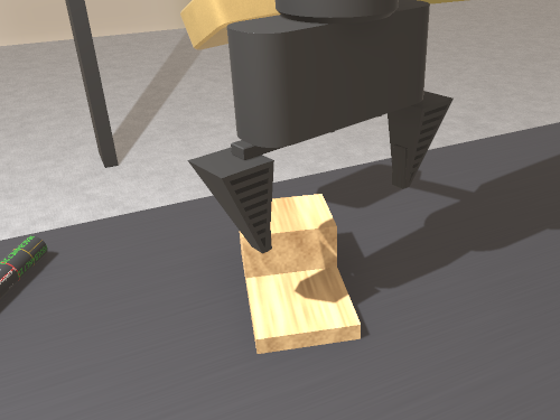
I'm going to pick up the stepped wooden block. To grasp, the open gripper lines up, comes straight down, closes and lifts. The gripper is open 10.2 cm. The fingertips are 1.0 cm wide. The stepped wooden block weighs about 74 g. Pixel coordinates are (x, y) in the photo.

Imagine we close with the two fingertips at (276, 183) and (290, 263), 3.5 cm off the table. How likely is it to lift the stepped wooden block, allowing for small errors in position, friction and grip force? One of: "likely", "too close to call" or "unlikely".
too close to call
